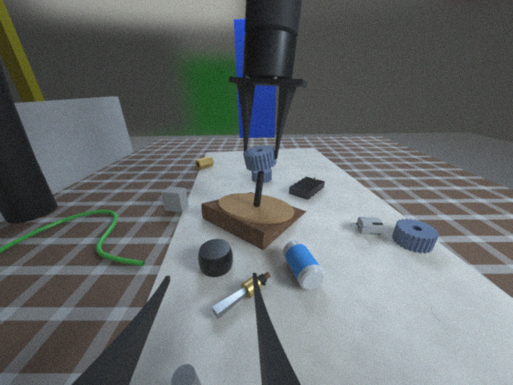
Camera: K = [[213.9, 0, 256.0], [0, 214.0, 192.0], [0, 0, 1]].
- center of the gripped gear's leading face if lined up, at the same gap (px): (262, 164)
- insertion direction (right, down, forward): [-0.12, 0.95, 0.28]
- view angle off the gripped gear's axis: 68 degrees
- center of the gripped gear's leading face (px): (261, 164)
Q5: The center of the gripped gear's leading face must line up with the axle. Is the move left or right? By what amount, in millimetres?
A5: right, 1.0 mm
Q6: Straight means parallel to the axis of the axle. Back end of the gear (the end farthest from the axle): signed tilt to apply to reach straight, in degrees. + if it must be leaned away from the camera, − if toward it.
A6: 14°
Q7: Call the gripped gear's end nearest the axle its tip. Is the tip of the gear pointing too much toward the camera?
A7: No
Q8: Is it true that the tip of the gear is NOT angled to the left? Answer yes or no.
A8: yes
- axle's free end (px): (261, 171)
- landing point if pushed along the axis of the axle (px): (260, 171)
